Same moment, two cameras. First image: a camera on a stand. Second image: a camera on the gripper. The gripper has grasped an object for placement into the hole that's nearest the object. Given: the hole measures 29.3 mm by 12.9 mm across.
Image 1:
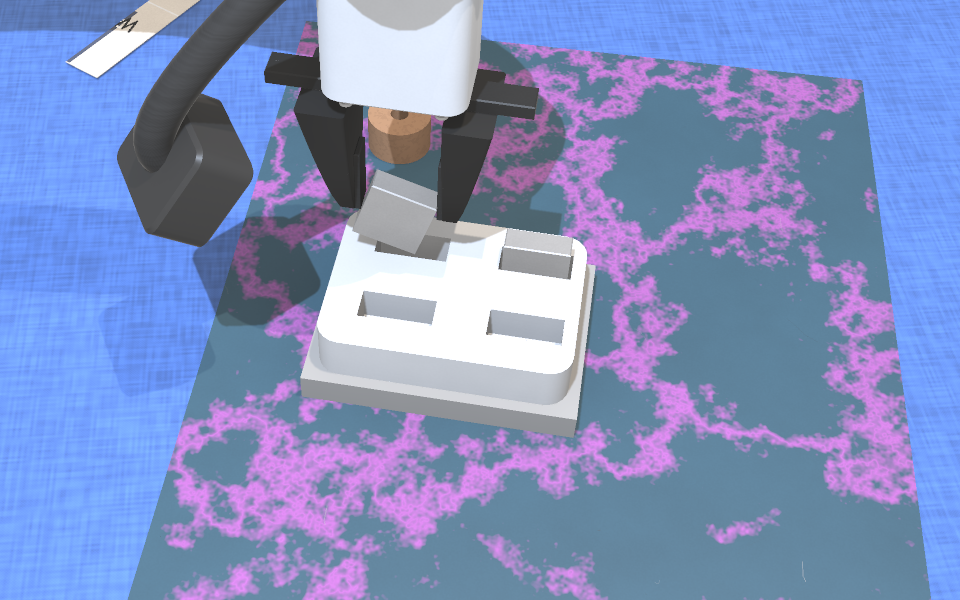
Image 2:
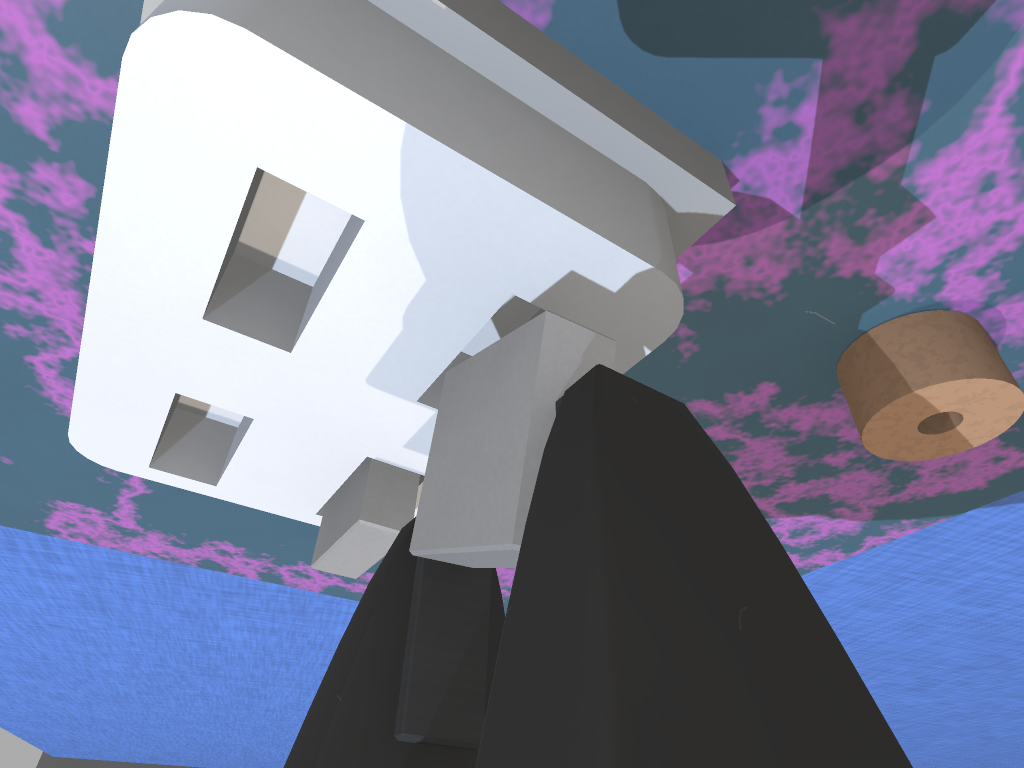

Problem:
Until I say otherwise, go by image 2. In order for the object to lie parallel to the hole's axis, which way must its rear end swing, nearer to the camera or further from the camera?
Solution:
Nearer

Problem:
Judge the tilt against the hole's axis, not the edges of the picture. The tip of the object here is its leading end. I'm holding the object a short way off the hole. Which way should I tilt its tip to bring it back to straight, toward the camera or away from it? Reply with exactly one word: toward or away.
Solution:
away

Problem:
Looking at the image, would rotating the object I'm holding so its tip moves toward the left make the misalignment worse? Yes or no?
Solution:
No

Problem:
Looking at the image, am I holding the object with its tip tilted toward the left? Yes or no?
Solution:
No

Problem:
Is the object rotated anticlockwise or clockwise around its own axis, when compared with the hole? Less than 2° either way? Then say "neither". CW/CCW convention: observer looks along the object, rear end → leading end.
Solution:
neither

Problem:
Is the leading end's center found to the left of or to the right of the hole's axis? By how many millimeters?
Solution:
3.8 mm right

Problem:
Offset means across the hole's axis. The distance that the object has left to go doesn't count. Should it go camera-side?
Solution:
No.

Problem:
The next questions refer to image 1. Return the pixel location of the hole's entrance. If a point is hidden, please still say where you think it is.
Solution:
(412, 244)

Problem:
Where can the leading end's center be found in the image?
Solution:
(385, 234)

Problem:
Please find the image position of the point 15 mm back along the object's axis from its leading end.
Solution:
(397, 210)

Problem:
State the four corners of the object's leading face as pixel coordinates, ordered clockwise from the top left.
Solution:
(357, 215), (417, 237), (413, 253), (353, 231)

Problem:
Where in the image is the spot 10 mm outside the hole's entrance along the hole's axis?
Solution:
(413, 228)

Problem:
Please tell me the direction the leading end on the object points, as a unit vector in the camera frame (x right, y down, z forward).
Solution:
[-0.36, 0.61, 0.71]

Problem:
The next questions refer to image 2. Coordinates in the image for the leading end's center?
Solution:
(522, 355)

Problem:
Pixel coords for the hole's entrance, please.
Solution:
(495, 369)

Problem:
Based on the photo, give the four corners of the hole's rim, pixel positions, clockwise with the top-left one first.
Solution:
(512, 293), (588, 331), (483, 427), (416, 401)

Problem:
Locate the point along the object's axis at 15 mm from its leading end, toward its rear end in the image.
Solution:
(506, 462)

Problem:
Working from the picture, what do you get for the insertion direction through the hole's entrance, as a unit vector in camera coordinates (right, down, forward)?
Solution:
[0.03, -0.78, 0.62]

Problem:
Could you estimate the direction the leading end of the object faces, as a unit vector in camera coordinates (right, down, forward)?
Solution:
[0.15, -0.92, 0.37]

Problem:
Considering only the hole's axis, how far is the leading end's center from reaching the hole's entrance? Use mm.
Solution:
6.0 mm

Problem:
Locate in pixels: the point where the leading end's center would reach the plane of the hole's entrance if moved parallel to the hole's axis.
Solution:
(523, 323)

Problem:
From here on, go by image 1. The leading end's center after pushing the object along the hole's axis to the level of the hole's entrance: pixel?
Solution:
(385, 244)
